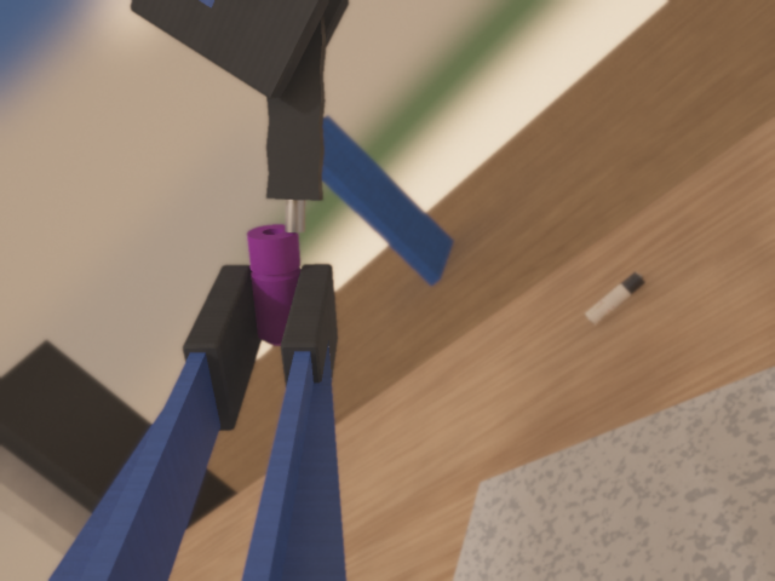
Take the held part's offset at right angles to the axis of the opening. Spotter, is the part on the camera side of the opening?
Yes
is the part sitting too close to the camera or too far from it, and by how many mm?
too close to the camera, 3 mm
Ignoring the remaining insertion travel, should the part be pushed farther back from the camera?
Yes.
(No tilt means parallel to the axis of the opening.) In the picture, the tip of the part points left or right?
left
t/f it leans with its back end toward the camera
false
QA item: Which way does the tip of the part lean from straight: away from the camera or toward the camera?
The tip leans 13.5° toward the camera.
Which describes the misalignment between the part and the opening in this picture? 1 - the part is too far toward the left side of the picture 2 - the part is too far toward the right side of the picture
2
